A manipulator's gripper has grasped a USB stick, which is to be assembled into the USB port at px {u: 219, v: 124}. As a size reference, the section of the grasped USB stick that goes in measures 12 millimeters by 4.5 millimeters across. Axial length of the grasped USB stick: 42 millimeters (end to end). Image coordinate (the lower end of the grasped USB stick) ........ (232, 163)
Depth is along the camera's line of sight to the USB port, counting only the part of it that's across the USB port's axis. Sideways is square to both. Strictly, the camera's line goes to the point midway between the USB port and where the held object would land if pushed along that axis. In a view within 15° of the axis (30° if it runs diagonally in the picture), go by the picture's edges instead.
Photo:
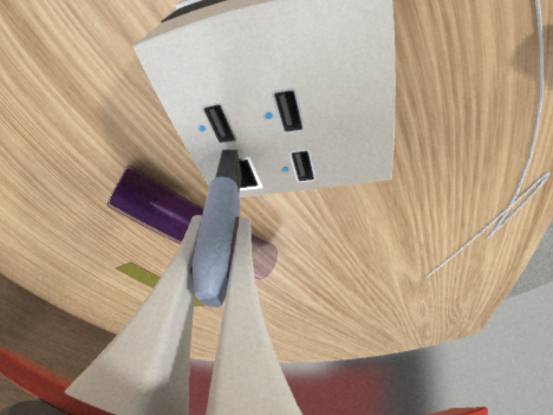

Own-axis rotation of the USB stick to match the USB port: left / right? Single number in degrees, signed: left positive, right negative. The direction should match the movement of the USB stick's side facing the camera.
13
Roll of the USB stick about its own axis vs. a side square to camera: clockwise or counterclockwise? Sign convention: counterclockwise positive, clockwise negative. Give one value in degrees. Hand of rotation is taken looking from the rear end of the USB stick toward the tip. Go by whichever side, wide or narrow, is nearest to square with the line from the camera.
15
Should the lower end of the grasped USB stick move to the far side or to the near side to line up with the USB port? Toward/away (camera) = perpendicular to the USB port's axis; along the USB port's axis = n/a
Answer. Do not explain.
Near side
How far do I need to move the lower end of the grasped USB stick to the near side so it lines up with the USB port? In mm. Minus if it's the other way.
11.2
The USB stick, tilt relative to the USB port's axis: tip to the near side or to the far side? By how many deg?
Far side, 1 degree
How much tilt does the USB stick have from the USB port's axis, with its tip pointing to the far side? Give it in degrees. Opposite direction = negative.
1
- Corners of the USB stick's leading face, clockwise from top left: (222, 148), (237, 148), (241, 177), (227, 177)
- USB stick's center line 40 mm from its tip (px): (209, 293)
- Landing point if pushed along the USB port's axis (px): (233, 158)
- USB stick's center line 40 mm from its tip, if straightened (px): (205, 293)
